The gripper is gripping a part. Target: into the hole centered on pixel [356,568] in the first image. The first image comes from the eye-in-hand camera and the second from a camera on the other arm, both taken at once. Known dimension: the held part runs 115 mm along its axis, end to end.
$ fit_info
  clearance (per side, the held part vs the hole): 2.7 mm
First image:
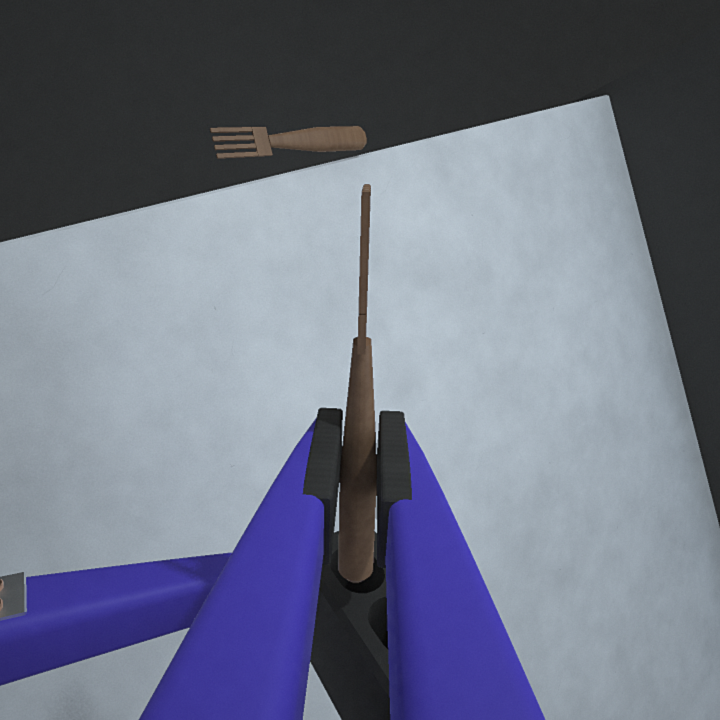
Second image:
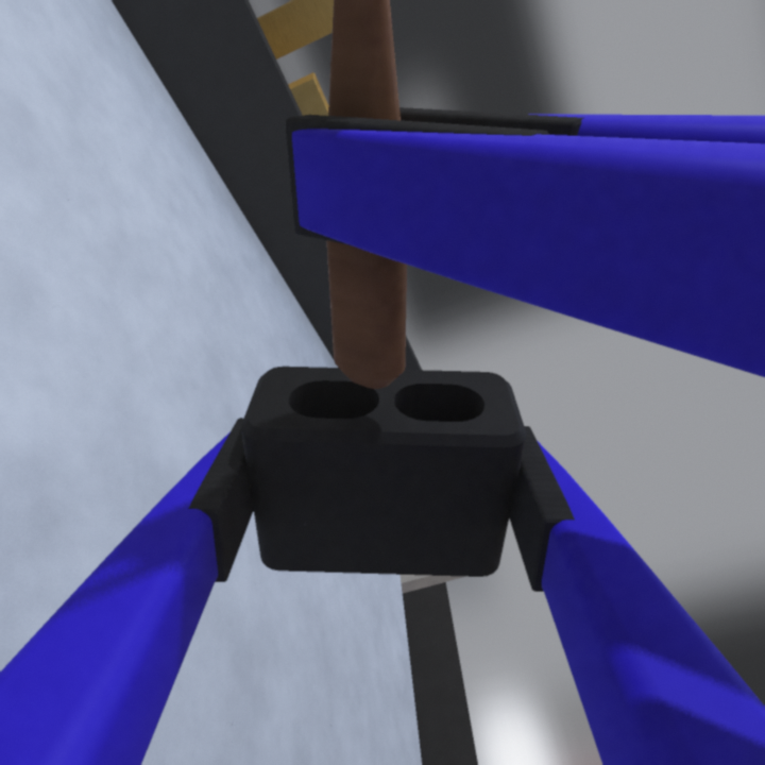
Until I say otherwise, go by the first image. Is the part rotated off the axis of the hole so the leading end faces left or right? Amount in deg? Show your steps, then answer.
Leading end at (355, 570)
50 mm back along its center line: (359, 432)
If it were straight, that would be at (360, 434)
The difference has a component of 1.4 px left
At about 3.61 px/mm, that's 1.4 / 3.61 = 0.4 mm
Its rear end leans asin(0.4 / 50) = 0° that way
=> 0°

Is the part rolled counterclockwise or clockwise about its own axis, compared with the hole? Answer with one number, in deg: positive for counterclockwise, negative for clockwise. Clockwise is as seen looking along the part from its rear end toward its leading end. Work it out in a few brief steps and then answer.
Across its leading end, its midline runs from (345, 569) to (365, 570)
Matched to the hole, that would run from (346, 574) to (364, 566)
So it's rolled about 32° clockwise
=> -32

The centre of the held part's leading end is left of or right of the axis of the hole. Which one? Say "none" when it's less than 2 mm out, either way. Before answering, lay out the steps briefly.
Leading end at (355, 570), hole at (356, 568)
Gap along the axis ≈ 9.8 mm
Pushed straight in, it lands at (354, 593)
Its miss has a component of 0.9 px left
Scale that way ≈ 3.01 px/mm
Offset = 0.9 / 3.01 = 0.3 mm
=> none

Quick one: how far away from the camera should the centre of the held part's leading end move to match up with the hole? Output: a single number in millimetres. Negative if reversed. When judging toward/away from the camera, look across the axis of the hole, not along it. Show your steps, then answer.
The first image: leading end at (355, 570), hole at (356, 568)
The second image: leading end at (369, 378), hole at (334, 398)
Let g be the gap along the axis, d the offset away from the first image's camera, and s the offset to the right in the first image
s ≈ -0.3 mm
In the first image it looks -0.7 mm out along the axis: 0.7 g + 0.72 d = -0.7
In the second image it looks 8.0 mm across the axis (right is positive): -0.78 d + 0.62 s = 8.0
Solving: g = 9.8 mm, d = -10.5 mm
=> 10.5

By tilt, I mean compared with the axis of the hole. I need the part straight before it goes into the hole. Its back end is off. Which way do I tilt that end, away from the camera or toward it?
Toward the camera.

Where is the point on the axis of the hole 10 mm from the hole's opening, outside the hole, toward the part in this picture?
(357, 545)

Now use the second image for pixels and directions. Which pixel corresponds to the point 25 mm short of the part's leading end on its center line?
(367, 272)

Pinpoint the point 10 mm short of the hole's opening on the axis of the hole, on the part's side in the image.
(333, 363)

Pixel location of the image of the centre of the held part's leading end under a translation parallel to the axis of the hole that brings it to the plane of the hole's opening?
(369, 414)
